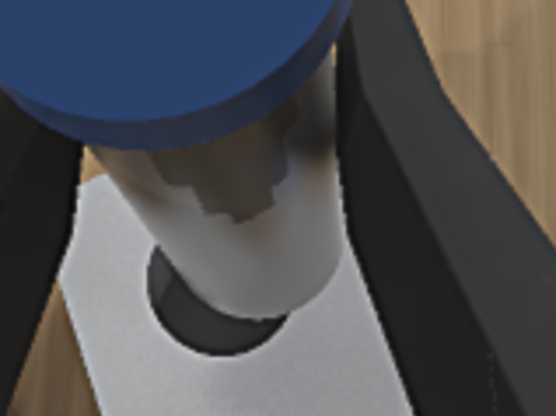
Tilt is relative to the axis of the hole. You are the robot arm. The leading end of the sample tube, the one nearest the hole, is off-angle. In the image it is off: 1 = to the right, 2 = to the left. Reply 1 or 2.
1
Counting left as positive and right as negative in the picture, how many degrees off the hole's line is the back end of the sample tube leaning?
7.0°
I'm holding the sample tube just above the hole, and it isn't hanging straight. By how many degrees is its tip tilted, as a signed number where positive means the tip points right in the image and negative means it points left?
7.0°
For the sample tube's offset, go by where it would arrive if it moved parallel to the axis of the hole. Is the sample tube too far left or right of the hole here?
right
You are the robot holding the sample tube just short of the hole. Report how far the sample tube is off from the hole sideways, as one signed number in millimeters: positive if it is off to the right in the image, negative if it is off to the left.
+5.1 mm
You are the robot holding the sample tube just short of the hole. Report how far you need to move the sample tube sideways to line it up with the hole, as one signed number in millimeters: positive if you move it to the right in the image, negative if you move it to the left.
-5.1 mm
